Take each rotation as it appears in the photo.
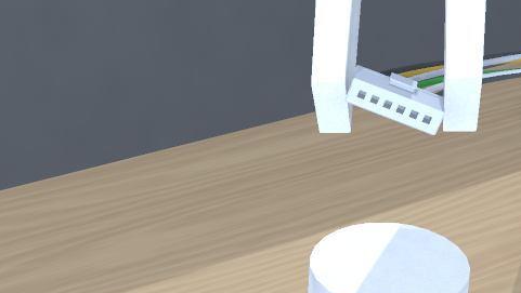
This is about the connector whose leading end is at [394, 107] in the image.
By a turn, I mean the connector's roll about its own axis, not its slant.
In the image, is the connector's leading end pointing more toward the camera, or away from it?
Toward
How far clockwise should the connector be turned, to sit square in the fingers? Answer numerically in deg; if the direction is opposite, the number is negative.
-22
